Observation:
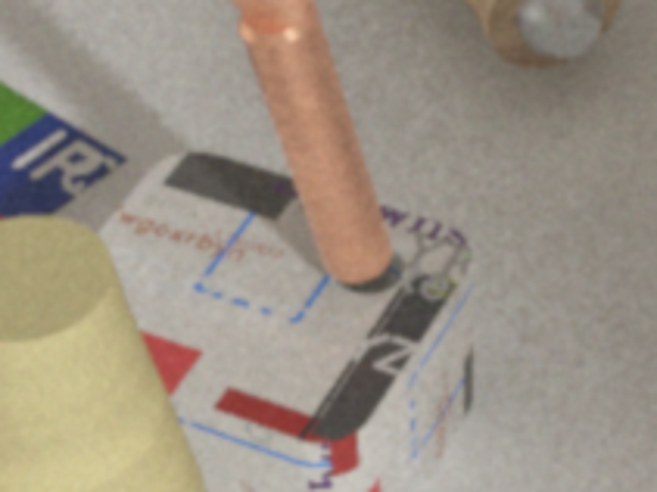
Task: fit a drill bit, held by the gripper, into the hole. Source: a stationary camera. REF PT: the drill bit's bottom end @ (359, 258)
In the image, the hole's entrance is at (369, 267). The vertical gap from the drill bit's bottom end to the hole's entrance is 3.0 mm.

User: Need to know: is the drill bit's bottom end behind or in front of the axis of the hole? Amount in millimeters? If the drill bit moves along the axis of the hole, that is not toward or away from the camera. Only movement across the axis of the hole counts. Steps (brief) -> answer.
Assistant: Leading end at (359, 258), hole at (369, 267)
Gap along the axis ≈ 3.0 mm
Pushed straight in, it lands at (360, 277)
Its miss has a component of 9.5 px toward the viewer
Scale that way ≈ 6.22 px/mm
Offset = 9.5 / 6.22 = 1.5 mm
Answer: In front, 1.5 mm
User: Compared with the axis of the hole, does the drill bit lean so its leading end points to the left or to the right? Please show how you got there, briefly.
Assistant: Leading end at (359, 258)
30 mm back along its center line: (297, 77)
If it were straight, that would be at (344, 46)
The difference has a component of 48.8 px to the left
At about 9.93 px/mm, that's 48.8 / 9.93 = 4.9 mm
Its back end leans asin(4.9 / 30) = 9° that way, so its leading end points to the right
Answer: Right
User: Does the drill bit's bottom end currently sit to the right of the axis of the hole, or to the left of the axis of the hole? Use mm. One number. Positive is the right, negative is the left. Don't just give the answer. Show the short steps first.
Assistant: Leading end at (359, 258), hole at (369, 267)
Gap along the axis ≈ 3.0 mm
Pushed straight in, it lands at (360, 277)
Its miss has a component of 9.3 px to the left
Scale that way ≈ 8.88 px/mm
Offset = 9.3 / 8.88 = 1.0 mm
Answer: -1.0
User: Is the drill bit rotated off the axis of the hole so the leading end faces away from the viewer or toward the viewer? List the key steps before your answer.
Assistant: Leading end at (359, 258)
30 mm back along its center line: (297, 77)
If it were straight, that would be at (344, 46)
The difference has a component of 23.3 px toward the viewer
At about 6.26 px/mm, that's 23.3 / 6.26 = 3.7 mm
Its back end leans asin(3.7 / 30) = 7° that way, so its leading end points away from the viewer
Answer: Away
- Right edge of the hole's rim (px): (405, 265)
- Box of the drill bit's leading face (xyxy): [331, 236, 386, 281]
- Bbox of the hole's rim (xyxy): [333, 242, 404, 292]
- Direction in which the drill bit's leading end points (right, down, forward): [0.22, 0.58, 0.78]
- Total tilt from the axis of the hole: 12°
